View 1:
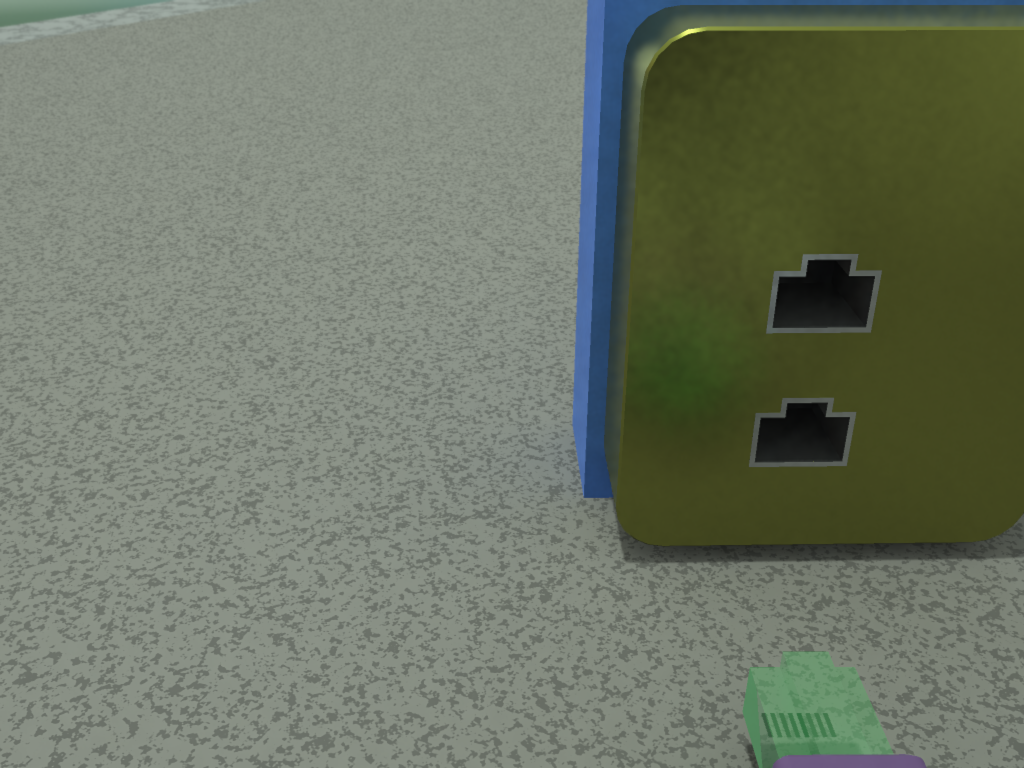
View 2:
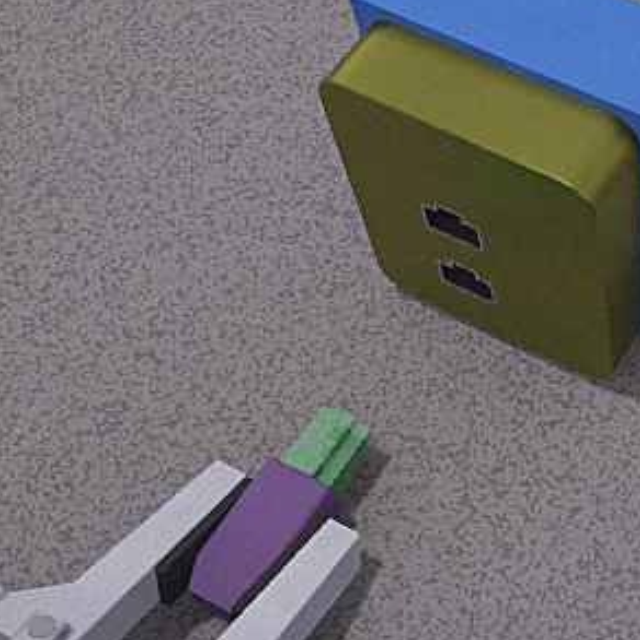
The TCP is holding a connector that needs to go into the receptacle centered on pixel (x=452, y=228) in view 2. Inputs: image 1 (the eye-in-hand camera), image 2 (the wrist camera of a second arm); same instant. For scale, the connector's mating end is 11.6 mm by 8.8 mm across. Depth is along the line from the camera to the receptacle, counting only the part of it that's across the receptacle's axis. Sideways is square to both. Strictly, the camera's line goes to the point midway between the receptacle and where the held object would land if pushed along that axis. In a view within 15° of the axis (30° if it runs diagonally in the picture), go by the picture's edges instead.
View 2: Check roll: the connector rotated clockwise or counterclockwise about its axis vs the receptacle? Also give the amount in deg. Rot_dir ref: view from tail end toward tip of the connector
Clockwise, 1 degree
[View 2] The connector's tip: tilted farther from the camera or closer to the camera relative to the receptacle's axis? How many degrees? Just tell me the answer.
0 degrees
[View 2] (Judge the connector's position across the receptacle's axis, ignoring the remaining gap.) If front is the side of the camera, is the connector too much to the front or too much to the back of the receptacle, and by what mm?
Too much to the back, 32 mm.
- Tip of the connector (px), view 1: (797, 687)
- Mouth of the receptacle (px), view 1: (823, 302)
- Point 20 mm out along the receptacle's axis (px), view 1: (876, 374)
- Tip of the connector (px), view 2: (350, 422)
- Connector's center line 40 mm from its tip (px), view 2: (229, 590)
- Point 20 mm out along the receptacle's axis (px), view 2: (394, 306)
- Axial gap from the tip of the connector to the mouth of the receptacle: 34 mm
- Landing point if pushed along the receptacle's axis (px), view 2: (442, 296)
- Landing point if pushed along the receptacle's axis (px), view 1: (732, 512)
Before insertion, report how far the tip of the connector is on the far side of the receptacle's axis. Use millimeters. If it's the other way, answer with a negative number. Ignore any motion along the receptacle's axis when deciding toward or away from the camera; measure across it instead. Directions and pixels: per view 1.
24
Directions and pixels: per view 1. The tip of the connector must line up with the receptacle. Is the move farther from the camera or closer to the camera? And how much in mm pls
Closer, 24 mm
